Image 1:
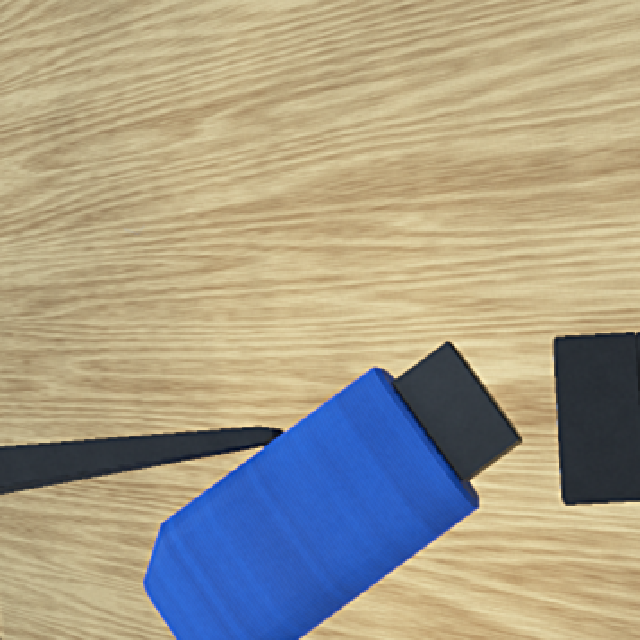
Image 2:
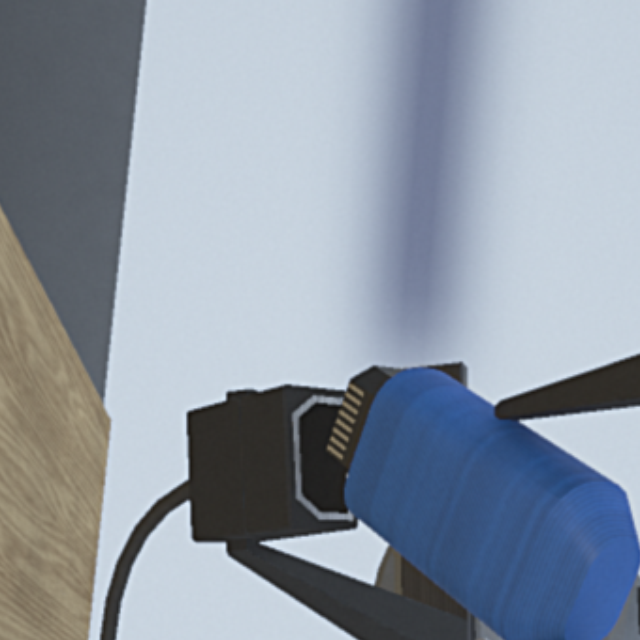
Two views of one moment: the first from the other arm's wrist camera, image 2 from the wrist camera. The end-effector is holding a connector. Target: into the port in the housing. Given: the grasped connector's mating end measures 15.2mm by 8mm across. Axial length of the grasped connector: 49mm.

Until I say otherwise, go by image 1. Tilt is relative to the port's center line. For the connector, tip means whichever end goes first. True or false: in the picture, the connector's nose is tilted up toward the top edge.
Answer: True
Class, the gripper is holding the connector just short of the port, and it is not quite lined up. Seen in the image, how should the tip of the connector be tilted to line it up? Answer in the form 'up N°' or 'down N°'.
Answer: down 33°
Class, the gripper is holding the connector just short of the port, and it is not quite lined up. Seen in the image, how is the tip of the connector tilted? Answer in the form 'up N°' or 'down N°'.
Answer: up 33°
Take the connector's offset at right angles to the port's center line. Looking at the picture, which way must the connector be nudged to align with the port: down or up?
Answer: Down
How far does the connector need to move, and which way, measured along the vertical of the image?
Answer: 4.4 mm toward the bottom
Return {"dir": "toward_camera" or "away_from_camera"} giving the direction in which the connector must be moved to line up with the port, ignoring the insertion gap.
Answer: {"dir": "toward_camera"}
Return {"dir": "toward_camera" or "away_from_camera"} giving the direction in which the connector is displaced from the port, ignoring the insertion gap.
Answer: {"dir": "away_from_camera"}
